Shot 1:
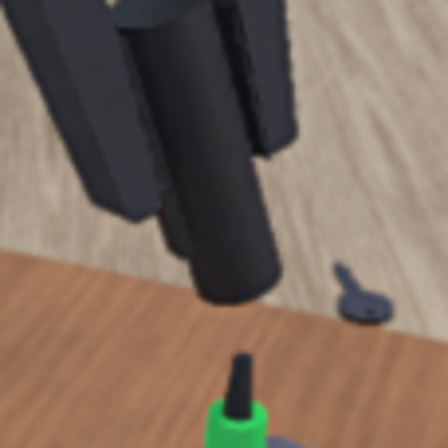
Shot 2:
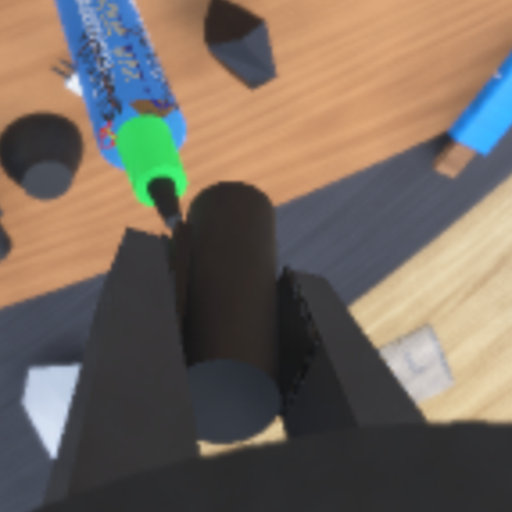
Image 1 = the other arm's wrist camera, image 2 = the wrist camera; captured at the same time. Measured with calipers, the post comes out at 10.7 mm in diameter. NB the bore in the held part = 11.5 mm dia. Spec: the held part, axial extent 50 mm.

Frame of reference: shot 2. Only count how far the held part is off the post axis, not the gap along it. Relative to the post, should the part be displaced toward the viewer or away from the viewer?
Away from the viewer

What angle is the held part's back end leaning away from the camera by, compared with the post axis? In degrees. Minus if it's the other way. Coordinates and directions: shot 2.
-15.8

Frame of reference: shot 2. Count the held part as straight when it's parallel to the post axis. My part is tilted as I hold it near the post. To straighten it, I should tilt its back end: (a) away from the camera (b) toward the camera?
a
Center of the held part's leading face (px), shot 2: (231, 218)
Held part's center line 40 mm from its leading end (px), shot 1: (174, 61)
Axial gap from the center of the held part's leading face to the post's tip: 8.5 mm
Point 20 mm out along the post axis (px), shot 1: (254, 243)
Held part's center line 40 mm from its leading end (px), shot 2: (224, 359)

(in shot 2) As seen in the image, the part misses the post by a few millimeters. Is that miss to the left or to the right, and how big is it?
To the right, 9.1 mm

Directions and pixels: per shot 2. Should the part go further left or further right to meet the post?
left
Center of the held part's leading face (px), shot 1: (239, 279)

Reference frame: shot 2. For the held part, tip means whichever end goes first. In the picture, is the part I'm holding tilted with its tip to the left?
No

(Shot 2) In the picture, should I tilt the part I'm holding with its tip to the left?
Yes
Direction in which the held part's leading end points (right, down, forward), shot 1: [0.27, 0.74, 0.61]
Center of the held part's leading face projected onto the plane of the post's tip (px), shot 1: (235, 325)
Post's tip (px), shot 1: (243, 357)
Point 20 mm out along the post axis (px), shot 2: (203, 299)
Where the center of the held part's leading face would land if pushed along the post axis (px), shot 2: (217, 187)
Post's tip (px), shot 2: (174, 222)

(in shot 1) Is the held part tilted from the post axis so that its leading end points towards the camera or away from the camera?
Away
